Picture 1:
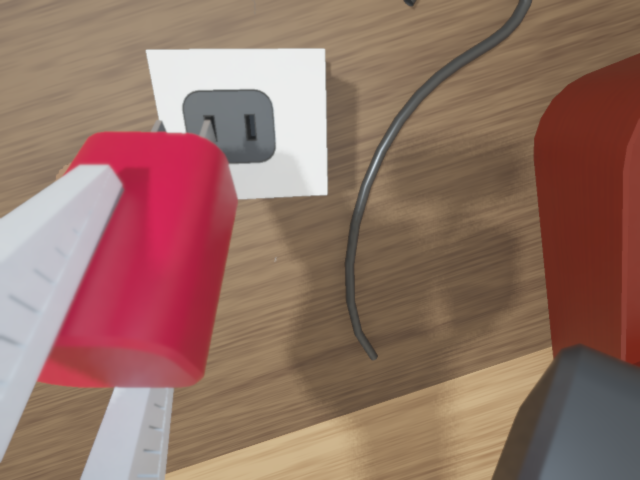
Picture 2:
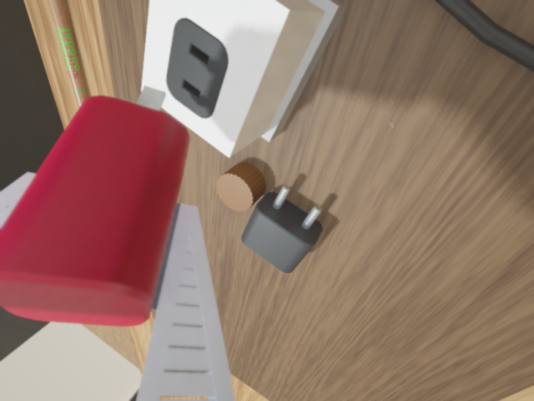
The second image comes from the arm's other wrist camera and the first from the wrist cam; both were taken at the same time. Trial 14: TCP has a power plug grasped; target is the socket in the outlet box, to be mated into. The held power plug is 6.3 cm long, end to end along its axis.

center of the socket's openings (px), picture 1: (230, 128)
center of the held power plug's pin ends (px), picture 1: (187, 129)
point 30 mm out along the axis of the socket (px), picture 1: (215, 133)
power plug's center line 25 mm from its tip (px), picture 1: (161, 196)
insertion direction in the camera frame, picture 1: [-0.13, -0.36, 0.92]
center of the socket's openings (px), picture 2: (194, 72)
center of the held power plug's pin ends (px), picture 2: (154, 106)
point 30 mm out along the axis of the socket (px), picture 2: (120, 89)
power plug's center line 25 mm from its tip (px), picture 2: (132, 162)
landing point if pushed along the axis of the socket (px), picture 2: (187, 96)
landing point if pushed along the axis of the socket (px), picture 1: (199, 127)

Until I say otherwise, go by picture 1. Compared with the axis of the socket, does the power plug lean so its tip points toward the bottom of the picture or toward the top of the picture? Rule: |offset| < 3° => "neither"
up

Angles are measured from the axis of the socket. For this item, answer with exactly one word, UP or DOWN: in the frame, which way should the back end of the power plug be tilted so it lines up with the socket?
UP

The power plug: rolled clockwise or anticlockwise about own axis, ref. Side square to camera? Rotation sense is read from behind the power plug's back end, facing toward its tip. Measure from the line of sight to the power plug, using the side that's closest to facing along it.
anticlockwise

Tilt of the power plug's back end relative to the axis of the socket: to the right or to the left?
left

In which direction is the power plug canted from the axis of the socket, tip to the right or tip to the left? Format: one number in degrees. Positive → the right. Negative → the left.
6.1

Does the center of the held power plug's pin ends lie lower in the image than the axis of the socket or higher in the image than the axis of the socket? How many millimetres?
0 mm

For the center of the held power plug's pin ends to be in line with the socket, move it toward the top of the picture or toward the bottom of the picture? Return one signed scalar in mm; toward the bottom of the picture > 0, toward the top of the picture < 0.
0
